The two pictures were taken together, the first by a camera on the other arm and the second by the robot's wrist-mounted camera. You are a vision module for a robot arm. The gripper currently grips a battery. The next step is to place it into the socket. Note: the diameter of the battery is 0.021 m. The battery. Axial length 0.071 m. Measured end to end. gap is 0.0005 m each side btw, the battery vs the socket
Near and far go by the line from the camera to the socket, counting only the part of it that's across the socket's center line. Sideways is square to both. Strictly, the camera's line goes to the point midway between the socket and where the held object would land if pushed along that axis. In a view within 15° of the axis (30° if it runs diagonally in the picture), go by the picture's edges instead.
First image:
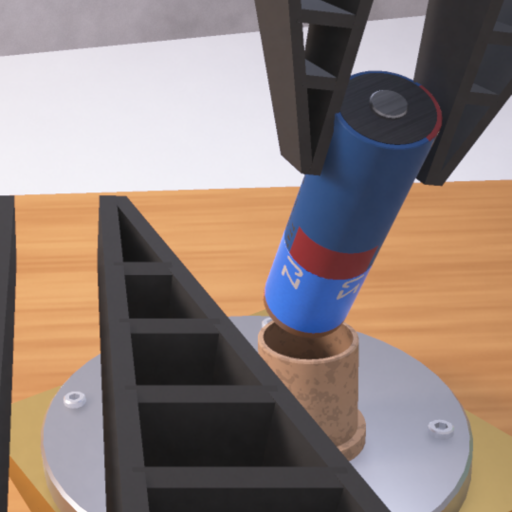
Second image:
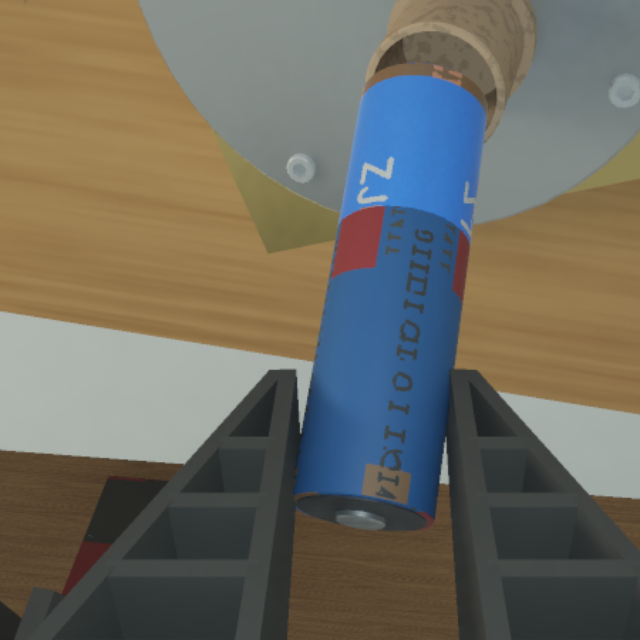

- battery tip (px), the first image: (304, 302)
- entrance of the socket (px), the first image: (307, 336)
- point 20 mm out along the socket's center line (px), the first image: (306, 265)
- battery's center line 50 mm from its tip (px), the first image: (359, 174)
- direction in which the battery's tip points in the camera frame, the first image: [-0.02, 0.59, 0.81]
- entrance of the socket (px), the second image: (433, 95)
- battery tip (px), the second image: (424, 103)
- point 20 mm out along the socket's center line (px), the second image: (409, 145)
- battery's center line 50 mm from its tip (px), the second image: (381, 384)
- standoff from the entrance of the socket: 8.6 mm
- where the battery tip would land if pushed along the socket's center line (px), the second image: (434, 83)
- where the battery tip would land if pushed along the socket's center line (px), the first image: (305, 332)

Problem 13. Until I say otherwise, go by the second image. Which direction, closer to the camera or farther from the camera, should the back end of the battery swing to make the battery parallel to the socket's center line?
closer

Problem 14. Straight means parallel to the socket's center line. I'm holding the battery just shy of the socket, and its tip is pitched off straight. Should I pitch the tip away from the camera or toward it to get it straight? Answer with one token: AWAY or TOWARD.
AWAY

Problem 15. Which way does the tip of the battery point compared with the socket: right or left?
Left

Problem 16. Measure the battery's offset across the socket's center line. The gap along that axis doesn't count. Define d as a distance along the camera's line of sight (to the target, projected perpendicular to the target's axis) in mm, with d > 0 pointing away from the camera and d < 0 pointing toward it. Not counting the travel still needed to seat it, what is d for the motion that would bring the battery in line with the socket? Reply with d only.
2.1

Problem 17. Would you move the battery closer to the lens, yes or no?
No
